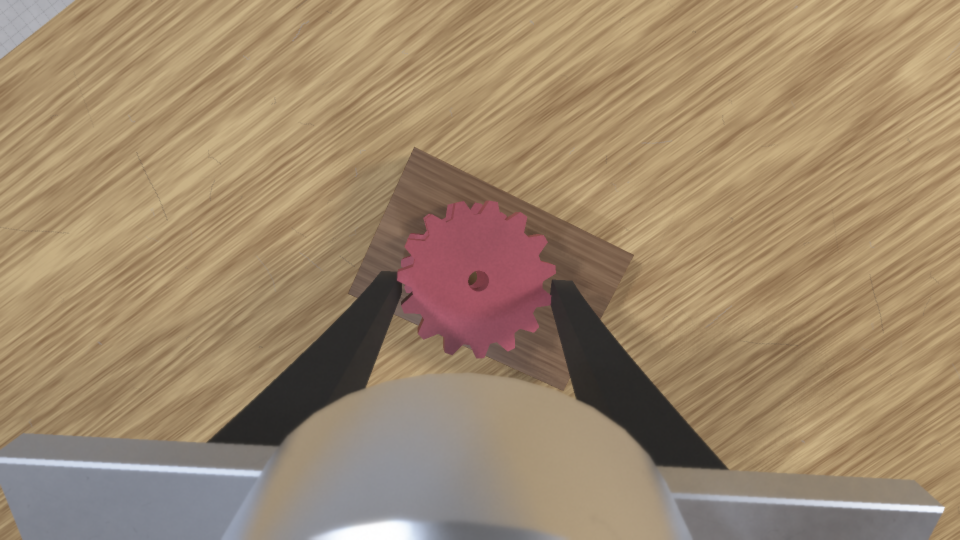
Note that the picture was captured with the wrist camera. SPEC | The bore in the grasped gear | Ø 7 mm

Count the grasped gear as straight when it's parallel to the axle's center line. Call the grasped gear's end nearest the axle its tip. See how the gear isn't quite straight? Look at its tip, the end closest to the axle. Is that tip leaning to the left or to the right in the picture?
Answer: Left

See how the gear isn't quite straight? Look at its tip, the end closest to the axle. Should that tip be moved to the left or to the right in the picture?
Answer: Right

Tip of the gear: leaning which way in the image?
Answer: Left

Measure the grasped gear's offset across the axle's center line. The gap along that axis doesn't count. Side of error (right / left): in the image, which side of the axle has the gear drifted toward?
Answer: Right
